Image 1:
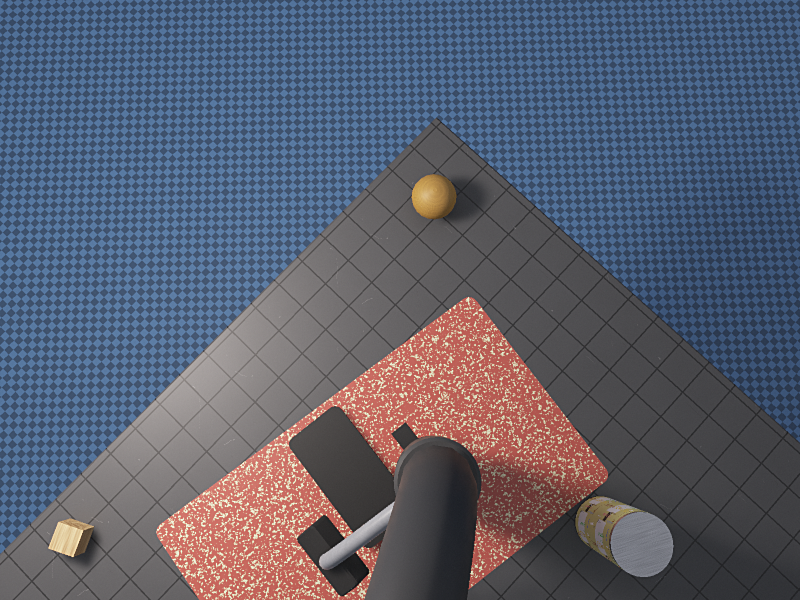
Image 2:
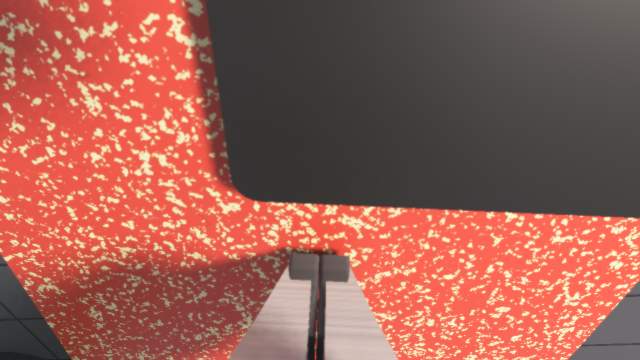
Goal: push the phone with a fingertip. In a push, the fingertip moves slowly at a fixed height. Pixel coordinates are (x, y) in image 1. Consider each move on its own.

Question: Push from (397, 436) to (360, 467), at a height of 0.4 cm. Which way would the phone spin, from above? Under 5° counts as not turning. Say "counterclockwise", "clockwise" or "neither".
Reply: neither

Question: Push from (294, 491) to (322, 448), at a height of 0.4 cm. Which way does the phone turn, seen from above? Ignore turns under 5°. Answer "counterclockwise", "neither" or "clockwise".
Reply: clockwise

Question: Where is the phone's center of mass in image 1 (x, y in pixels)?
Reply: (351, 475)

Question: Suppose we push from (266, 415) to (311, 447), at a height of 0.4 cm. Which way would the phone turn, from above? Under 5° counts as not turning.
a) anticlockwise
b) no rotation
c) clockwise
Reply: b

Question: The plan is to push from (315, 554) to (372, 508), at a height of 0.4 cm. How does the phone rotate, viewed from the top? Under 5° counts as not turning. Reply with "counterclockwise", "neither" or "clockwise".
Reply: counterclockwise

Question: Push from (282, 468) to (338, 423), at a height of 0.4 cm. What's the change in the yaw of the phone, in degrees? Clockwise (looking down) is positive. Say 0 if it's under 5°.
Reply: 39

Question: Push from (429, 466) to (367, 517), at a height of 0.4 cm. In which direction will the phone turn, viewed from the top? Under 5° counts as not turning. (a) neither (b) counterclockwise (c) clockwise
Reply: c

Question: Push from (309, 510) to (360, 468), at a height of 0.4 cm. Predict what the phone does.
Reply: It slides along with almost no turn.

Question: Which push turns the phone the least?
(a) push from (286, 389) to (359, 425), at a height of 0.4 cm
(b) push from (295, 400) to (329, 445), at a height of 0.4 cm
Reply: (b)

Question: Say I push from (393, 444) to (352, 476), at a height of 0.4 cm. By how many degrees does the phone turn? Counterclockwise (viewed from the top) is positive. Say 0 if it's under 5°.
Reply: 0

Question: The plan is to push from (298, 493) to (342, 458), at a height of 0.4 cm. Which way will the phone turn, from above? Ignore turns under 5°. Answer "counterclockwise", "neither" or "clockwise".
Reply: clockwise
